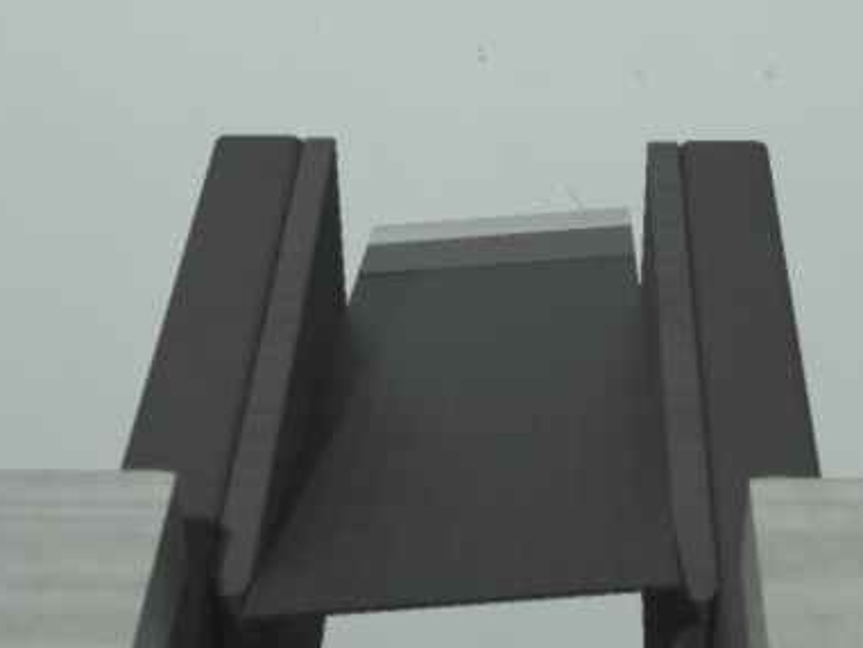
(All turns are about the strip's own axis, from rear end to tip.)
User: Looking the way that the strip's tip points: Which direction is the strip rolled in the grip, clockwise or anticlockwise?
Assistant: anticlockwise
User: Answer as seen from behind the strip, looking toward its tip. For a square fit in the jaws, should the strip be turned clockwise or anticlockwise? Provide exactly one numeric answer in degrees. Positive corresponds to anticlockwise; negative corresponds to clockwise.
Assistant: -5
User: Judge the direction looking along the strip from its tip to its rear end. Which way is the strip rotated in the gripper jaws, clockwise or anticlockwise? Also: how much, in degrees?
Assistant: 5 degrees clockwise
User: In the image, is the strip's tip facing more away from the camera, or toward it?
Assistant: away
